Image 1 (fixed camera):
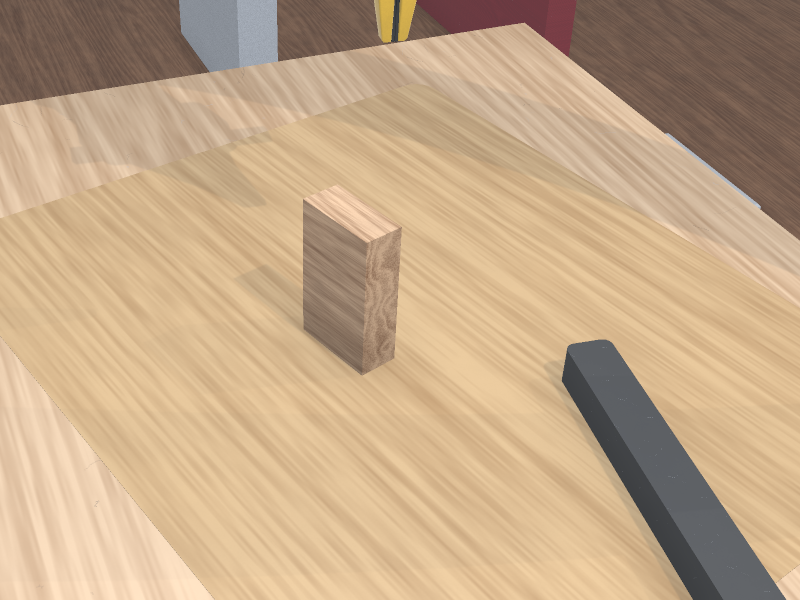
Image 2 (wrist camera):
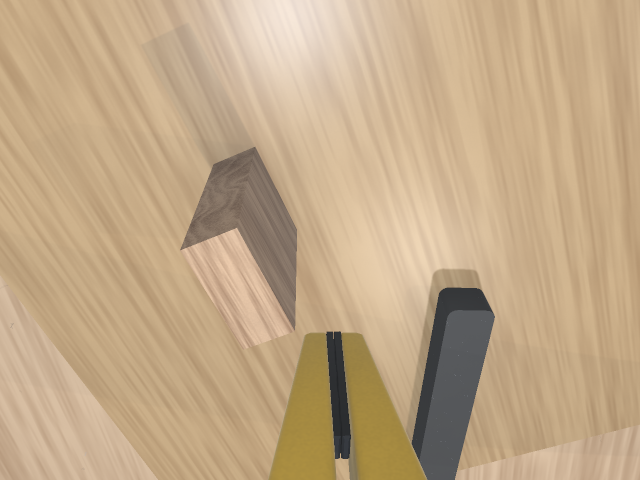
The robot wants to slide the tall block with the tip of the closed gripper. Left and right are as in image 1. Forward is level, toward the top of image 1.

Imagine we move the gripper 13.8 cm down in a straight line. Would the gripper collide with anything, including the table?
No.
